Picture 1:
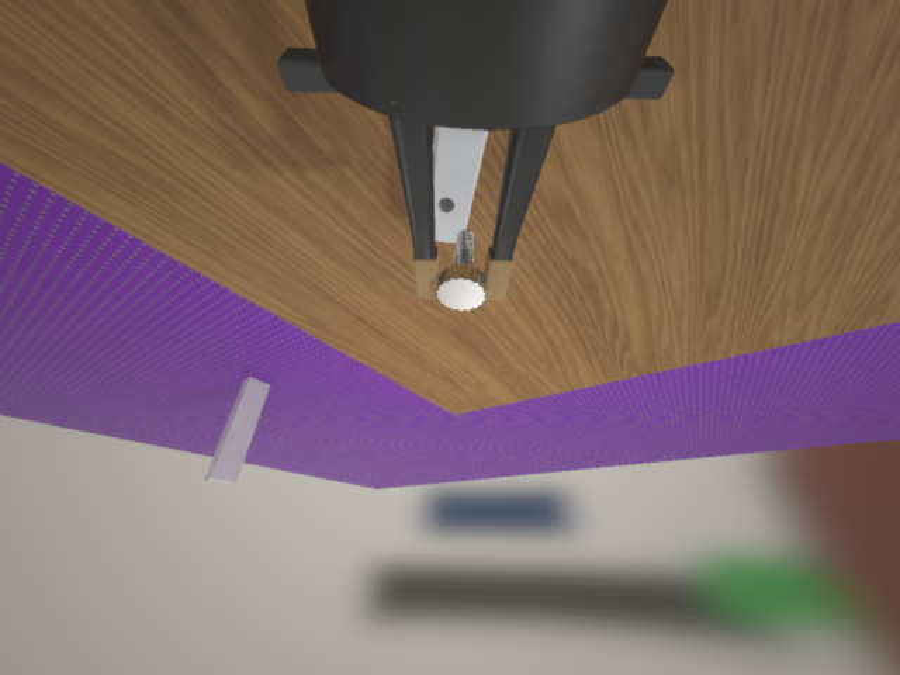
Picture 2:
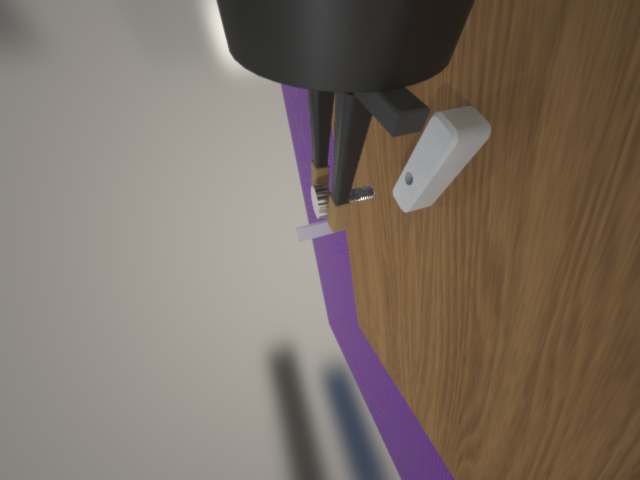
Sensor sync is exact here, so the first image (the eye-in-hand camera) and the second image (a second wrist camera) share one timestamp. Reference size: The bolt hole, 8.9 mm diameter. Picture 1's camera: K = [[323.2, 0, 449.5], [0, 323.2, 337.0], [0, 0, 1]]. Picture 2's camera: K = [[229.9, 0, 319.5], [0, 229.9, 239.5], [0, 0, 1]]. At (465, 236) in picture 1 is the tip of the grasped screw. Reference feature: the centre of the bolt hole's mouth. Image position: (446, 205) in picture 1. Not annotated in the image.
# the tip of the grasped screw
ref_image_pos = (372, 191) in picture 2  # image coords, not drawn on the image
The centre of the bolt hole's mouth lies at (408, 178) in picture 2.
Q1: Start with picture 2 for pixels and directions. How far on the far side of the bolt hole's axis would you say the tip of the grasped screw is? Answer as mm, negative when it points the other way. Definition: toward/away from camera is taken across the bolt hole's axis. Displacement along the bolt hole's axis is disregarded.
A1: -12

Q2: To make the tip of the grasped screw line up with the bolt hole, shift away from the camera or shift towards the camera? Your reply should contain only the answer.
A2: away

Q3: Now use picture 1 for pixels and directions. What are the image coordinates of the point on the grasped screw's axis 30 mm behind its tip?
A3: (461, 285)

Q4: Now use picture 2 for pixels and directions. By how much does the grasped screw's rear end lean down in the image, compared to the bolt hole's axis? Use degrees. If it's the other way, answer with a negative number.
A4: -3

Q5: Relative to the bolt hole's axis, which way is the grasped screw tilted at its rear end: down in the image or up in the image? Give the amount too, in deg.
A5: up, 3°

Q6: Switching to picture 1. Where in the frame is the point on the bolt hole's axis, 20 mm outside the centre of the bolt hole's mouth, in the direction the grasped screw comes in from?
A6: (445, 230)

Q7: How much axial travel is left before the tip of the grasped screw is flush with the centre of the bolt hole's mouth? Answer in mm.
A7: 34 mm

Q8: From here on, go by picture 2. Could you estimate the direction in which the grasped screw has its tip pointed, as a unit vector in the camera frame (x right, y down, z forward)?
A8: [0.96, -0.21, 0.16]

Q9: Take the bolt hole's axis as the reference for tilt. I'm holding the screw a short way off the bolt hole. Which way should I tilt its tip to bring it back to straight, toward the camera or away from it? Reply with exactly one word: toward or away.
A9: away

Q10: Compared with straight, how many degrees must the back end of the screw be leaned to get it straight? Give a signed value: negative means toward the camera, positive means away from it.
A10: -2°

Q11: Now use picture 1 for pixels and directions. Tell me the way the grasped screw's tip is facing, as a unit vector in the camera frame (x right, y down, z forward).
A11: [0.08, -0.84, 0.54]

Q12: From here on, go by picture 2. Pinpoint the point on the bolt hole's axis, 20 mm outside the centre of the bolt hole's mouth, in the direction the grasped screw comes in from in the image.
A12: (382, 185)

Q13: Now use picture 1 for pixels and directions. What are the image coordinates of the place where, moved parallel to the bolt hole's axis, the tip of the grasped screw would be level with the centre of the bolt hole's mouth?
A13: (464, 192)

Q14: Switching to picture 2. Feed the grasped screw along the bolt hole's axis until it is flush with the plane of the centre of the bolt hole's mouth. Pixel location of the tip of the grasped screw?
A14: (420, 179)

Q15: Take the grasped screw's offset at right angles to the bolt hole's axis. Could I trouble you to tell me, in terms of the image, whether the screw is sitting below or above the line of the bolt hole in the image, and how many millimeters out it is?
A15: Below, 2 mm

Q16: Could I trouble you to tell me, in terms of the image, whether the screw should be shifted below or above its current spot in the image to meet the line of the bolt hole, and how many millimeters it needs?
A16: Above, 2 mm
